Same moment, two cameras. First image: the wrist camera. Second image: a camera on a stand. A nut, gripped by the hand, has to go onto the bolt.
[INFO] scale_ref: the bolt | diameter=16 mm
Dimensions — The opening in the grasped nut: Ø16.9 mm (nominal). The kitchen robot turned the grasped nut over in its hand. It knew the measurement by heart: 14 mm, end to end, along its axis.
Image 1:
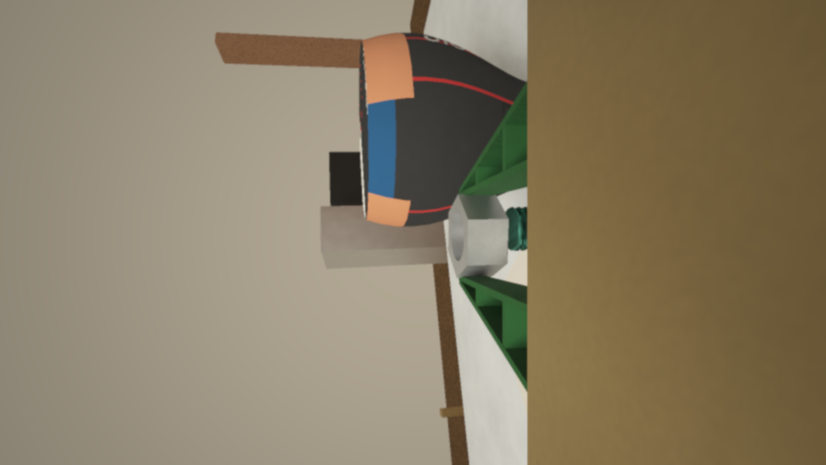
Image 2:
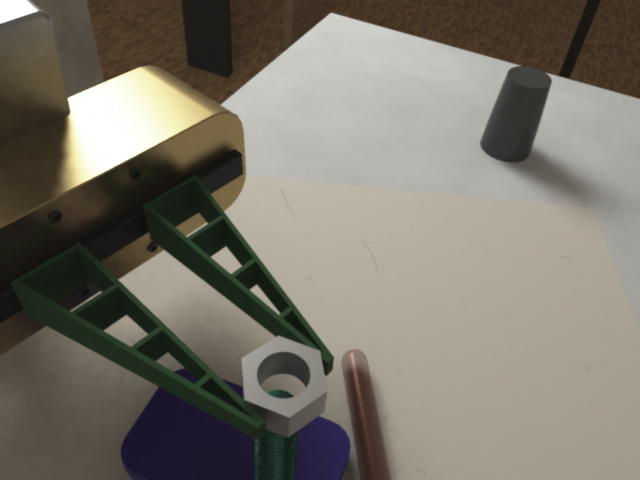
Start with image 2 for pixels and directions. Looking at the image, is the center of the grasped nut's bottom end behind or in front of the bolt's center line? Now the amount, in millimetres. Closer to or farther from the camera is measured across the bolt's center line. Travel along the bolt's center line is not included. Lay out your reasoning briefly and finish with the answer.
Image 2: leading end at (282, 396), bolt at (277, 408)
Image 1: leading end at (494, 235), bolt at (509, 229)
Let g be the gap along the axis, d the offset away from image 2's camera, and s the offset to the right in image 2
s ≈ 1.5 mm
In image 2 it looks 4.1 mm out along the axis: 0.49 g + 0.87 d - 0.01 s = 4.1
In image 1 it looks 5.3 mm out along the axis: 0.92 g - 0.27 d + 0.29 s = 5.3
Solving: g = 5.7 mm, d = 1.5 mm
Answer: 1.5 mm behind
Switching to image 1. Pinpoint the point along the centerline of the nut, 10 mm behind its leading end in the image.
(467, 236)
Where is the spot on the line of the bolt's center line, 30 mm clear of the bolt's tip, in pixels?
(427, 232)
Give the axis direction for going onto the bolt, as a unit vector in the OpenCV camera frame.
[0.98, -0.04, 0.17]
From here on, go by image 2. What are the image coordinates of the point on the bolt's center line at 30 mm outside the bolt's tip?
(279, 358)
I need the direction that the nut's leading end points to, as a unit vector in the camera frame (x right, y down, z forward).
[-0.07, 0.69, 0.72]
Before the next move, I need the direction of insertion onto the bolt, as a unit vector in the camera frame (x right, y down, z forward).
[-0.07, 0.71, 0.70]
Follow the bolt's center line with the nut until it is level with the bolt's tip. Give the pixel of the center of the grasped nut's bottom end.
(282, 405)
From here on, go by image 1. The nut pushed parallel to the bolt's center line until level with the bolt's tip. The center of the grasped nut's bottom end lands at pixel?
(509, 235)
